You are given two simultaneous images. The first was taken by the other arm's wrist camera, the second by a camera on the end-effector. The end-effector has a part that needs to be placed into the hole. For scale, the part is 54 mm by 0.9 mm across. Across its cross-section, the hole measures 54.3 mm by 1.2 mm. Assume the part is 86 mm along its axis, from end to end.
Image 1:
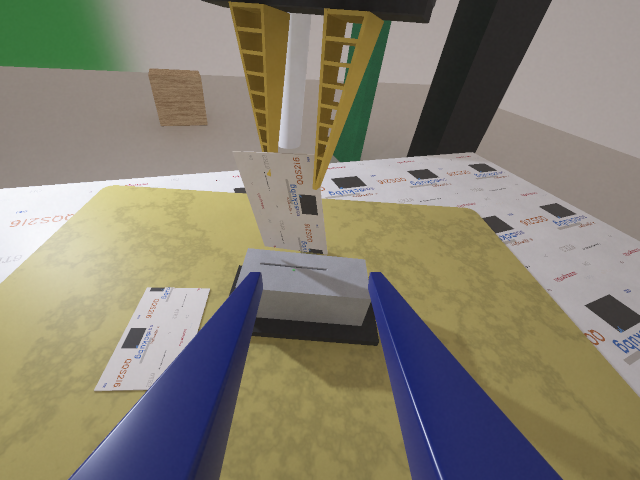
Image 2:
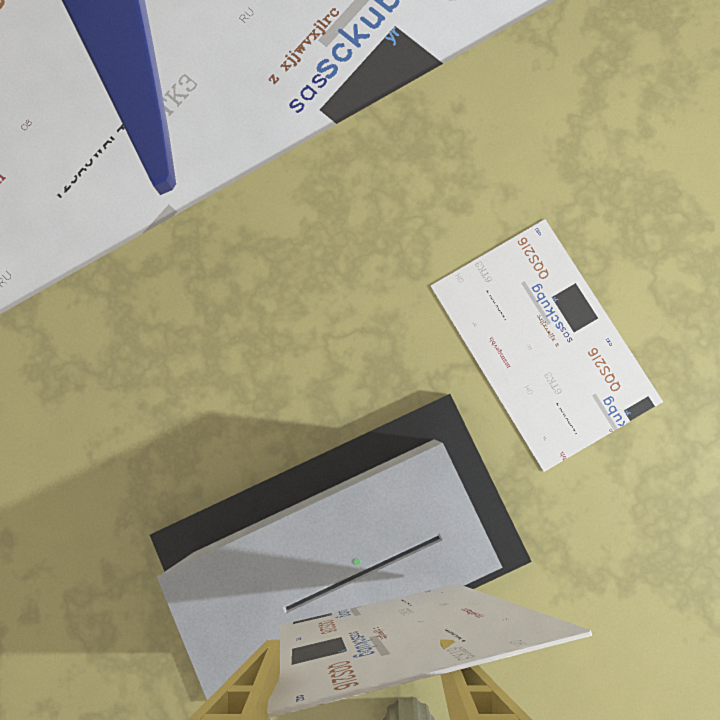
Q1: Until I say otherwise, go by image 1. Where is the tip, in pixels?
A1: [295, 250]
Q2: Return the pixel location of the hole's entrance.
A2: [293, 266]
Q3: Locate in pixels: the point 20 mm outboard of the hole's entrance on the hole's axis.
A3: [295, 248]
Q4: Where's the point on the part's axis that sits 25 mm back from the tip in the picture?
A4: [290, 227]
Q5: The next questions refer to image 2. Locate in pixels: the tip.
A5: [371, 605]
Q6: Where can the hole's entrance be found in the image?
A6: [362, 573]
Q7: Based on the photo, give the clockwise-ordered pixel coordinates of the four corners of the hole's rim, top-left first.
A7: [287, 606], [435, 537], [437, 540], [289, 609]
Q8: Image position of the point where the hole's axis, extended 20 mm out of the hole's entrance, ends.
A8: [359, 591]
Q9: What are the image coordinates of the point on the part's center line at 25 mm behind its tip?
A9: [382, 617]
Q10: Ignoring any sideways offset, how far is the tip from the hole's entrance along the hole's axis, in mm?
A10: 12 mm
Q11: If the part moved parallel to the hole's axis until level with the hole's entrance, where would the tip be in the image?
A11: [372, 593]
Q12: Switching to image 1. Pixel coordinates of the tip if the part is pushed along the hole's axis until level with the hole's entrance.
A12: [294, 260]
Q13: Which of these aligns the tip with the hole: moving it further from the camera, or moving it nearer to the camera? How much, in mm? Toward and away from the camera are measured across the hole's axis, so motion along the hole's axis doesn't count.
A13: 7 mm nearer
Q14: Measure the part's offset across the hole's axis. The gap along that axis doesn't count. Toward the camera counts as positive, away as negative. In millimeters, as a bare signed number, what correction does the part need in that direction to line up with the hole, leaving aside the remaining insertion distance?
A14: 7
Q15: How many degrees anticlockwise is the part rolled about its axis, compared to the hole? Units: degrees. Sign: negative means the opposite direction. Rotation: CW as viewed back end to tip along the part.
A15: -14
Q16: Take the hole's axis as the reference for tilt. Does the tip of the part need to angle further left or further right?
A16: Further left
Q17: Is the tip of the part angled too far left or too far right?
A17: Too far right
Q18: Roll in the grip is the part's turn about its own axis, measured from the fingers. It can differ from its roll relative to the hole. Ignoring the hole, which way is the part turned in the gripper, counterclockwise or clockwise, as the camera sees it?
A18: It's turned counterclockwise in the gripper.
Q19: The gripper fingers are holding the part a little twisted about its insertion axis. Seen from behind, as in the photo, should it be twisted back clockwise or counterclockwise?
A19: Clockwise
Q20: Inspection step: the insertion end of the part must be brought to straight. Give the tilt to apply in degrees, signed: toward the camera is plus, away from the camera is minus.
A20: 5°
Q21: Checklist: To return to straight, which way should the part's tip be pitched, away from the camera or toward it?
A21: The tip should be pitched 5° toward the camera.
